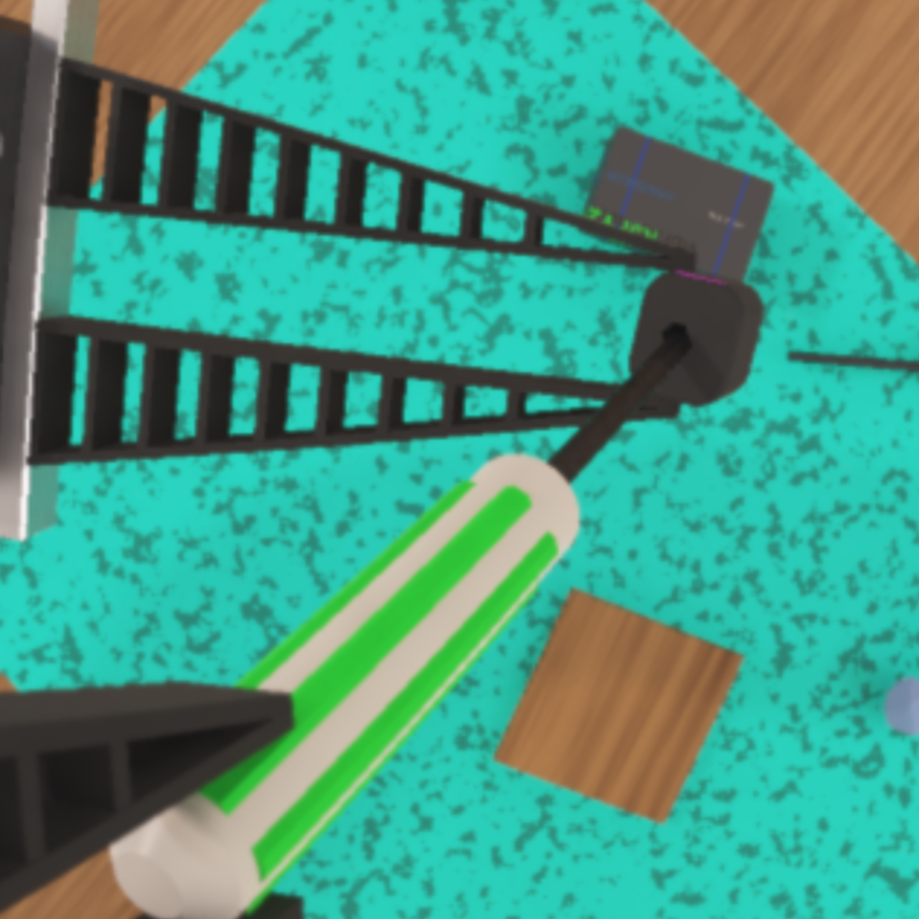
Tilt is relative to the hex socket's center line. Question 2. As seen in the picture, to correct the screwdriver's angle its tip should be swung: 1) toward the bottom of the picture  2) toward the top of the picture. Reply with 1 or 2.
1
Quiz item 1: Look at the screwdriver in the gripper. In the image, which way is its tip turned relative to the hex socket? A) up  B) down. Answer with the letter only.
A
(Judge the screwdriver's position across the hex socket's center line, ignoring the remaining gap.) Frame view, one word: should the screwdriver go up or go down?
up
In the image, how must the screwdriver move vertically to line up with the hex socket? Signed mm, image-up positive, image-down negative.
+0.9 mm
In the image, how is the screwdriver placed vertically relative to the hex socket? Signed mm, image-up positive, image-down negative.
-0.9 mm
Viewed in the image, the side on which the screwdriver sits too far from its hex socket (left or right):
Right
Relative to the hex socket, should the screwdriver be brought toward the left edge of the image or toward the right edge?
It should be brought toward the left edge.
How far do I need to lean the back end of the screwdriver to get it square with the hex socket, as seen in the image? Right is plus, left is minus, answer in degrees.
7.5°
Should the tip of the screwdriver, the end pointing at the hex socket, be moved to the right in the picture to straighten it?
No
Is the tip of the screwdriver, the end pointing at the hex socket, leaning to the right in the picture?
Yes
